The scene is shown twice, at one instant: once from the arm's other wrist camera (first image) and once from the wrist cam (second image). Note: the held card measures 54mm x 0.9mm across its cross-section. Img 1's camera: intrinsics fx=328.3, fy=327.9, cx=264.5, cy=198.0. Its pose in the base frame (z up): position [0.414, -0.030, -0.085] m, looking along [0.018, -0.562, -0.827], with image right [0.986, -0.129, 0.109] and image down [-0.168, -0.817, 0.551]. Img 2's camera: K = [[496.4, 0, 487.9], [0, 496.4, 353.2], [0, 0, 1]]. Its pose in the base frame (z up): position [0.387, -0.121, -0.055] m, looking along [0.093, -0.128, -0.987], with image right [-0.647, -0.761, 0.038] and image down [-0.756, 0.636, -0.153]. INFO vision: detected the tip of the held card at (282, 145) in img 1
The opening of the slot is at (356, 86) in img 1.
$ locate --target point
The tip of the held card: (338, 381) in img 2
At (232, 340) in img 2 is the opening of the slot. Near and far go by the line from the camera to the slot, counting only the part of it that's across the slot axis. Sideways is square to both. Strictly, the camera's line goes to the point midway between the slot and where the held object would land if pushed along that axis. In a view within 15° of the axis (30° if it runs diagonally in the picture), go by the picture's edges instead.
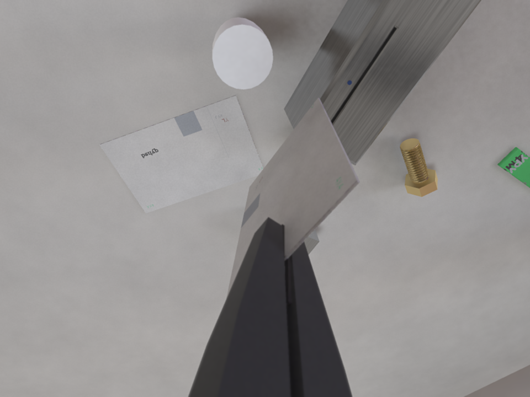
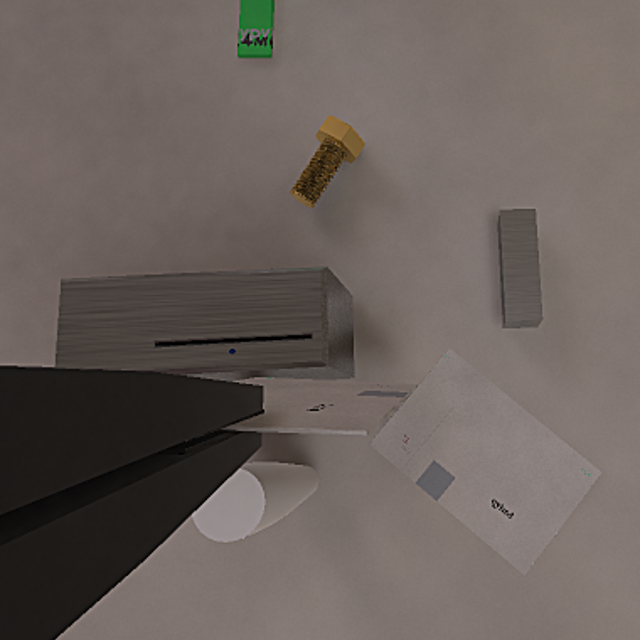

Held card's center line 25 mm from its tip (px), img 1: (281, 166)
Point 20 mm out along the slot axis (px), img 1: (373, 100)
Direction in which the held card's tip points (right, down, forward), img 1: [0.05, -0.47, 0.88]
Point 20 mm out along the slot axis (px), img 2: (202, 328)
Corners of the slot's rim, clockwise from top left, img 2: (156, 342), (308, 334), (308, 338), (156, 346)
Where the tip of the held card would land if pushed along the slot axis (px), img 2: (342, 383)
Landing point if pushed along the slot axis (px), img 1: (280, 140)

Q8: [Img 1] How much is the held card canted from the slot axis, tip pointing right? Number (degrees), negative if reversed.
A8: +9.0

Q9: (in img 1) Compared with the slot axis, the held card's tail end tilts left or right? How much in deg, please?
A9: 9.0° left

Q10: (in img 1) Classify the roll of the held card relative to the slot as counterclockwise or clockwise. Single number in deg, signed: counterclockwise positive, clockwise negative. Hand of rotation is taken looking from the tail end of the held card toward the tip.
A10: -5.9

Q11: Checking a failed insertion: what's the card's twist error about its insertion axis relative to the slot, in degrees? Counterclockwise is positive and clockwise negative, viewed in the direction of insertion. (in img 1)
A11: -5.9°

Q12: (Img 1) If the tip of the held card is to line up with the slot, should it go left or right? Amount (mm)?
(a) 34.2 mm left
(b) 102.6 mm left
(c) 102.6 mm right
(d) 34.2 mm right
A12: d

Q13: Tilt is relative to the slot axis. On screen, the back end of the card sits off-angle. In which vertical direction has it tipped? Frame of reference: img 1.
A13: Up

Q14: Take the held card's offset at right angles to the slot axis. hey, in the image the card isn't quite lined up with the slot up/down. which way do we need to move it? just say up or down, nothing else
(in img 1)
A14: up

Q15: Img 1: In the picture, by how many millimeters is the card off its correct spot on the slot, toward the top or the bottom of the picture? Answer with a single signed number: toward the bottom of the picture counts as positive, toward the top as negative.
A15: +24.7 mm

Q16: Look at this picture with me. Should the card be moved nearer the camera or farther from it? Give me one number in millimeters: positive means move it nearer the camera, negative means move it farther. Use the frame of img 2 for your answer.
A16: -42.2 mm

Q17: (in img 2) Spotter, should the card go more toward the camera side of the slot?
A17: No

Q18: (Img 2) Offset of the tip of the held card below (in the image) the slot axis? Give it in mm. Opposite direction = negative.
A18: +0.5

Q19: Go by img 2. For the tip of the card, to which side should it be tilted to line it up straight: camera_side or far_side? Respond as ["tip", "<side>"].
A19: ["tip", "camera_side"]

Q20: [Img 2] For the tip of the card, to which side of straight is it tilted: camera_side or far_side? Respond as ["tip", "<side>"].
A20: ["tip", "far_side"]
